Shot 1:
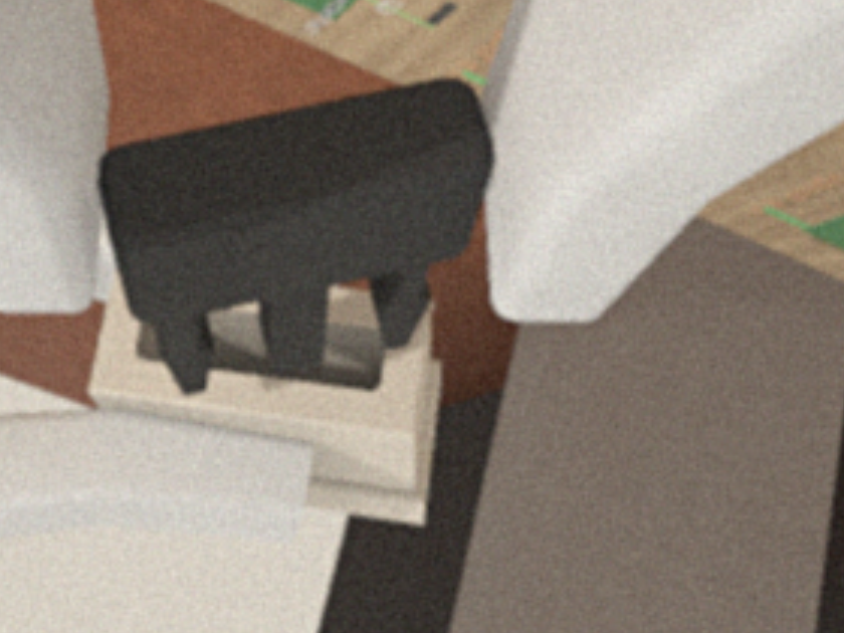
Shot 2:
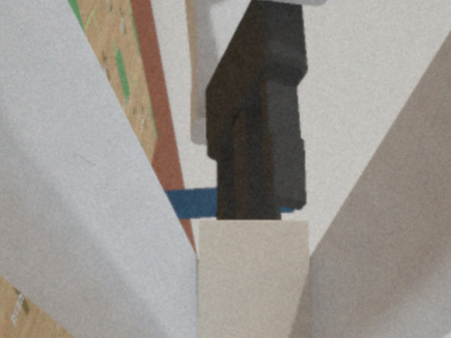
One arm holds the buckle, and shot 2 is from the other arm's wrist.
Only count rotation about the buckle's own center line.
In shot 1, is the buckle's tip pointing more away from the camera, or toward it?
away
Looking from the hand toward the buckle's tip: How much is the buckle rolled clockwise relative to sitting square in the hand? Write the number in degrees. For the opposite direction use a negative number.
-13.8
